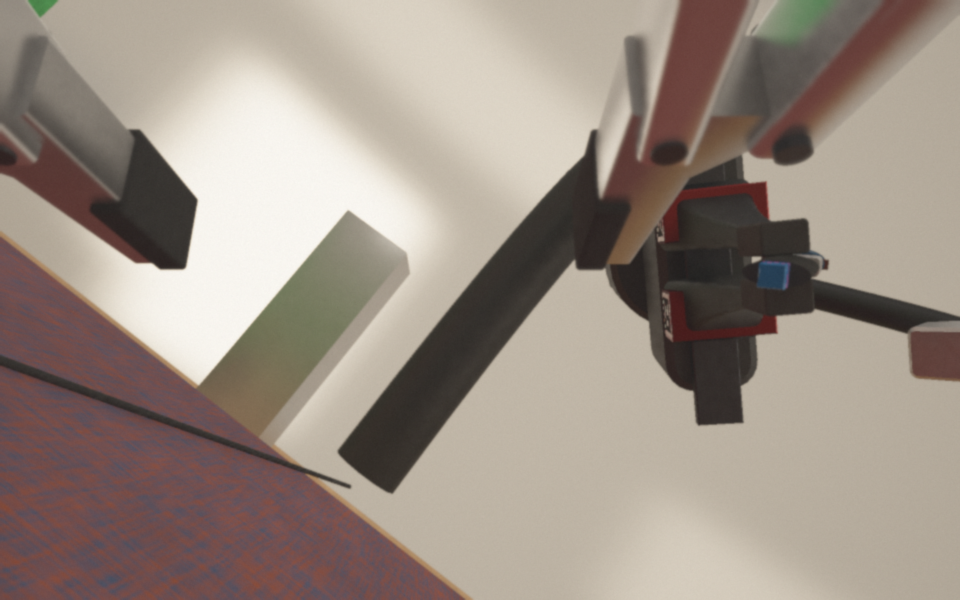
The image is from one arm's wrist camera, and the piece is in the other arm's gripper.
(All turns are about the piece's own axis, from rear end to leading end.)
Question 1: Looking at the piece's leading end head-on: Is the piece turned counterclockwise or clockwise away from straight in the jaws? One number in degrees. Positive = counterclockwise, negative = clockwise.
-9
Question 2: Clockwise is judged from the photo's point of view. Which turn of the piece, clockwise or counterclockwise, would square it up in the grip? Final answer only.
counterclockwise
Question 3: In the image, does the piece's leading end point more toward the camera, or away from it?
toward
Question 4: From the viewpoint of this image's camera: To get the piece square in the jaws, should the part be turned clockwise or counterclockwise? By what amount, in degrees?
counterclockwise, 9°
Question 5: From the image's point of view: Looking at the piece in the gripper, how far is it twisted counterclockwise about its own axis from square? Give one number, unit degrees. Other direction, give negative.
-9
